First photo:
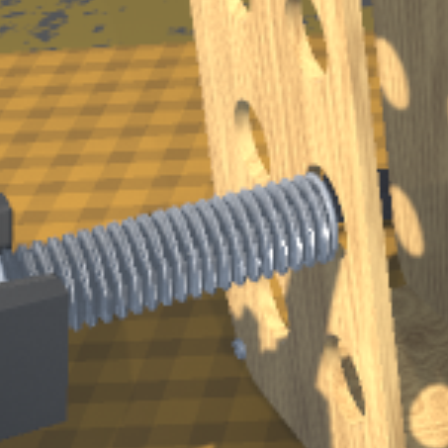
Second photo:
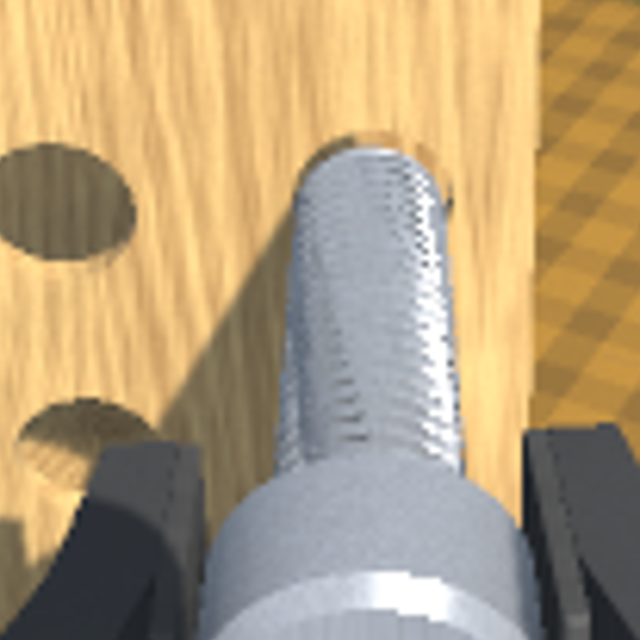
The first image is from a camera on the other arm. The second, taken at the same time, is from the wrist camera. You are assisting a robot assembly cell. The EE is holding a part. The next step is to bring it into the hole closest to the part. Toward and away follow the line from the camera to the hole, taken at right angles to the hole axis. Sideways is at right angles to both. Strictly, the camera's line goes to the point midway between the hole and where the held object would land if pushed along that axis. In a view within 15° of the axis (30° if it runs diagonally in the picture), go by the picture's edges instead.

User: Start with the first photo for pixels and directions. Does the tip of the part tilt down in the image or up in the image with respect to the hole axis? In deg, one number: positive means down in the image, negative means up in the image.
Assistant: 4
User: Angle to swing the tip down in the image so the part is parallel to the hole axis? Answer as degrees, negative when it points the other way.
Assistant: -4
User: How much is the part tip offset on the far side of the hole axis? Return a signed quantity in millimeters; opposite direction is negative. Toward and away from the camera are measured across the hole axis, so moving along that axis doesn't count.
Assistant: 0.6
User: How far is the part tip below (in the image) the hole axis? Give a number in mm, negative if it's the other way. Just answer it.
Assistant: 0.5
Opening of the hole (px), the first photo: (325, 211)
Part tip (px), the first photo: (321, 215)
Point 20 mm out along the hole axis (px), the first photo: (218, 247)
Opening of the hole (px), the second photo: (372, 200)
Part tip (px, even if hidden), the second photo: (370, 209)
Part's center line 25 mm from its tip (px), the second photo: (370, 344)
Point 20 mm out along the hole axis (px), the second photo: (379, 314)
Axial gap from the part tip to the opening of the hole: 0.6 mm
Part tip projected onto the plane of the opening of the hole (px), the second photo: (370, 205)
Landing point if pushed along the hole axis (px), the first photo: (325, 214)
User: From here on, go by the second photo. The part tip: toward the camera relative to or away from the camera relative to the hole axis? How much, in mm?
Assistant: 0.7 mm away
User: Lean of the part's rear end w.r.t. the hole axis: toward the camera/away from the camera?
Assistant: Toward
